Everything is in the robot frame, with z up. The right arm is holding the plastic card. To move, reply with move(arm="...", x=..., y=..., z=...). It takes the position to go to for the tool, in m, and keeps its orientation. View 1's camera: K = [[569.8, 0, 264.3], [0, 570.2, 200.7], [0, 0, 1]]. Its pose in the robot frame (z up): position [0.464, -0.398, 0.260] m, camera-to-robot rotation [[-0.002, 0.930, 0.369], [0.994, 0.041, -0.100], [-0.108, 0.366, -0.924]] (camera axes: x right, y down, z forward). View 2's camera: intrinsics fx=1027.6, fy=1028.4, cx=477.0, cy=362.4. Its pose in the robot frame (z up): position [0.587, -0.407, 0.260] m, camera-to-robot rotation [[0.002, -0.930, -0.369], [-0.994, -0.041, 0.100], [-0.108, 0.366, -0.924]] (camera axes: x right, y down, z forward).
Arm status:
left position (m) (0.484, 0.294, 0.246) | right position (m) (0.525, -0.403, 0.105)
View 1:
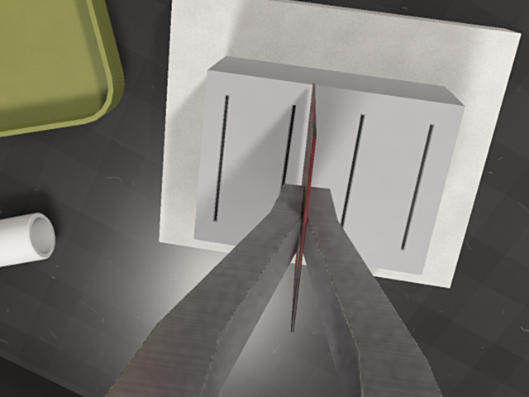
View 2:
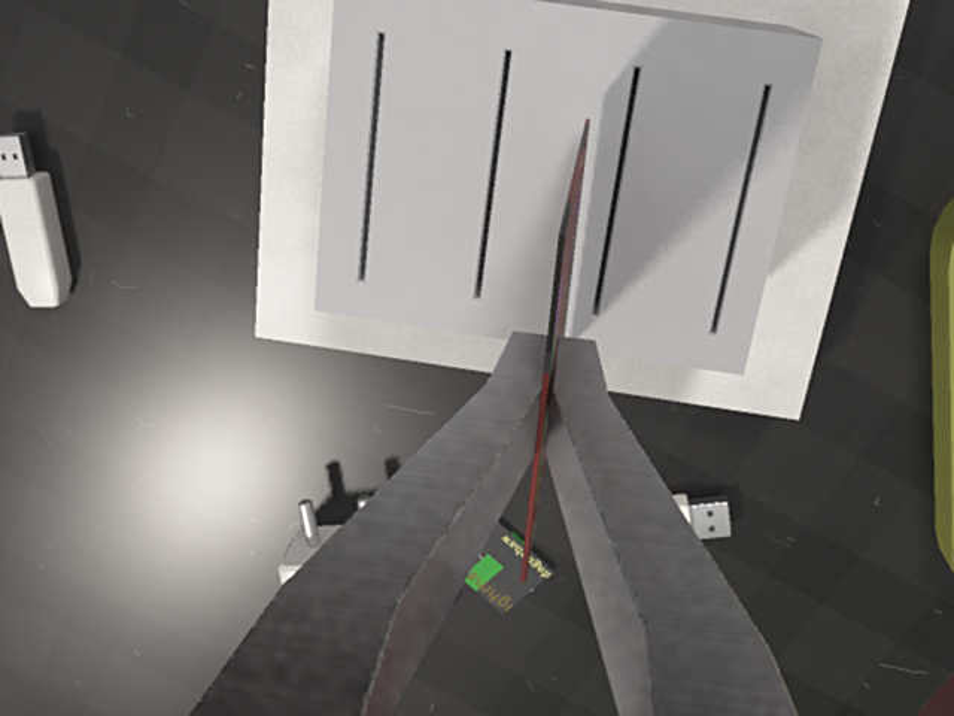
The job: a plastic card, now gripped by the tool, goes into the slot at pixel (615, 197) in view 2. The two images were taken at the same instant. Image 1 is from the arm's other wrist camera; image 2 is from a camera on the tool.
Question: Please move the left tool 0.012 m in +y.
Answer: move(arm="left", x=0.484, y=0.306, z=0.246)
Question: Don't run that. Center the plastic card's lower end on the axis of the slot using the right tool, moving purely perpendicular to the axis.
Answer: move(arm="right", x=0.535, y=-0.412, z=0.105)
